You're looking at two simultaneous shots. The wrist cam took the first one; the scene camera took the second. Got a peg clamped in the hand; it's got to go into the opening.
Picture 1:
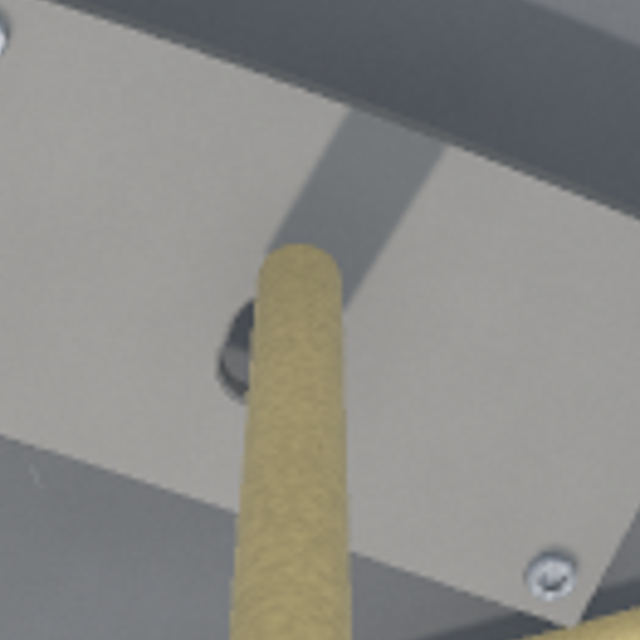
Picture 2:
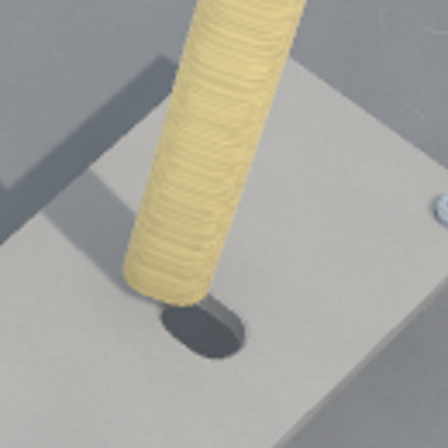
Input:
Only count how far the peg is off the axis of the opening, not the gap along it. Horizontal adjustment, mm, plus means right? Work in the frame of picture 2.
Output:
6.4 mm
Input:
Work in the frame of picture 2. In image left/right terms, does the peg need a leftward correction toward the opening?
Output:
No
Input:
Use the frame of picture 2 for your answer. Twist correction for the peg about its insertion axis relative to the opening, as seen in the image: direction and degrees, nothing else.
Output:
clockwise 20.9°
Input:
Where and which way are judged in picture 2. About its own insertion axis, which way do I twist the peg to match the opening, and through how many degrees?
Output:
Clockwise, through 20.9 degrees.
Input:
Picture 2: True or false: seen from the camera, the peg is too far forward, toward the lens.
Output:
False
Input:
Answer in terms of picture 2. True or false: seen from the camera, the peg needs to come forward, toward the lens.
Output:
True
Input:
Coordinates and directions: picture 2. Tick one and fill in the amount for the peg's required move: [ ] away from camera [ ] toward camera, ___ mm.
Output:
Toward camera, 3.6 mm
